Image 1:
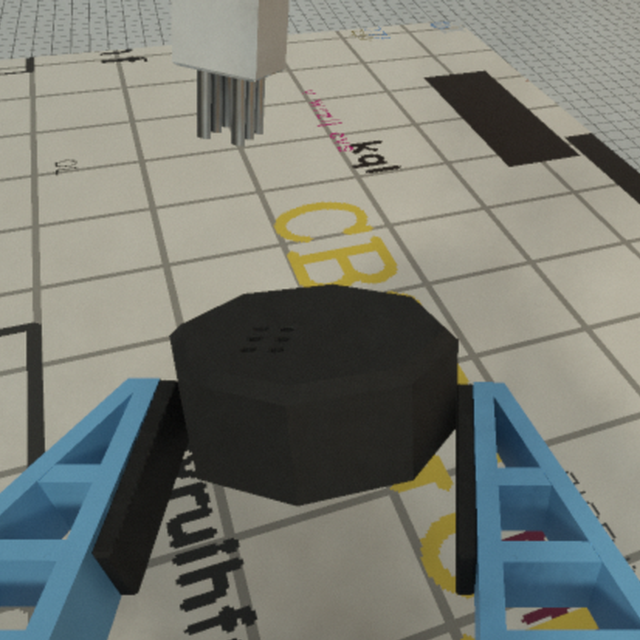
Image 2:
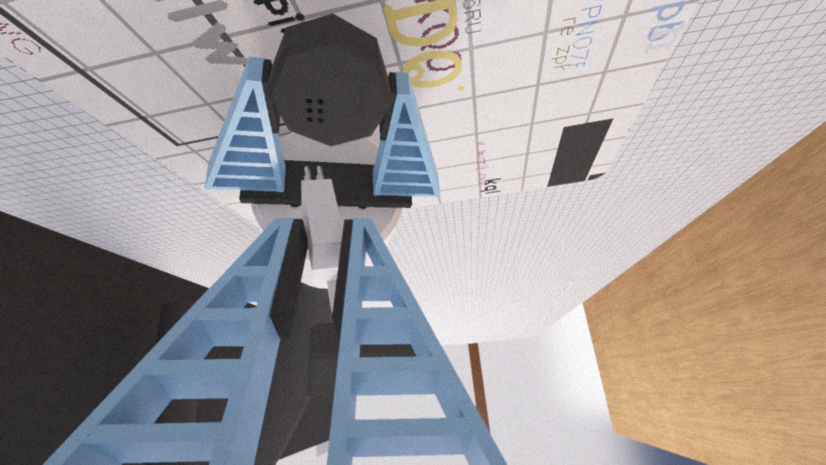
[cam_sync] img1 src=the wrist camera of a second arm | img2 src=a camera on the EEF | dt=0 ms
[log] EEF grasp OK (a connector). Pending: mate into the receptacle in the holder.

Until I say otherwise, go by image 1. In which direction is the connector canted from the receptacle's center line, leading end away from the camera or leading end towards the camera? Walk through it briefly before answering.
If it were straight, the connector would be seen about 82° from end-on
It's seen about 77° from end-on
Its back end leans 82 - 77 = 5° towards the camera, so its leading end points away from the camera
=> away
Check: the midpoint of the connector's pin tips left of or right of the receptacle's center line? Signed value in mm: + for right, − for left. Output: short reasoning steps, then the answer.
Leading end at [231, 134], receptacle at [268, 338]
Gap along the axis ≈ 26.0 mm
Pushed straight in, it lands at [260, 353]
Its miss has a component of 9.9 px left
Scale that way ≈ 8.01 px/mm
Offset = 9.9 / 8.01 = 1.2 mm
=> -1.2
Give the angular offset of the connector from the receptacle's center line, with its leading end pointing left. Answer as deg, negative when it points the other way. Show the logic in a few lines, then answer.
Leading end at [231, 134]
10 mm back along its center line: [233, 32]
If it were straight, that would be at [217, 30]
The difference has a component of 15.6 px right
At about 10.35 px/mm, that's 15.6 / 10.35 = 1.5 mm
Its back end leans asin(1.5 / 10) = 9° that way, so its leading end points left
=> 9
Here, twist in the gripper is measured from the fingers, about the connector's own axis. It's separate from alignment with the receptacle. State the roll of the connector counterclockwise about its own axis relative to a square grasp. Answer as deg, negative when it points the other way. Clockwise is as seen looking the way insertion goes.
-11
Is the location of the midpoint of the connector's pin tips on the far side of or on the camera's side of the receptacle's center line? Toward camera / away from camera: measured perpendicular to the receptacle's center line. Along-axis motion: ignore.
camera's side
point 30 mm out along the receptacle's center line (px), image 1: [237, 90]
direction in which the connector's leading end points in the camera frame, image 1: [-0.20, 0.83, 0.51]
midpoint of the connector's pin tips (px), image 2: [312, 176]
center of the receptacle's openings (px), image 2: [314, 110]
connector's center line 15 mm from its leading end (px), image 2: [320, 215]
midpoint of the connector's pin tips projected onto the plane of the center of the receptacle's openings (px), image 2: [315, 123]
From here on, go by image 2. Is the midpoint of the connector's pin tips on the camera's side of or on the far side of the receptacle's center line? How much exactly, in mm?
4.9 mm to the far side
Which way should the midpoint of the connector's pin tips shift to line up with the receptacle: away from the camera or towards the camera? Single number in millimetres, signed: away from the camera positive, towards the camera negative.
-4.9
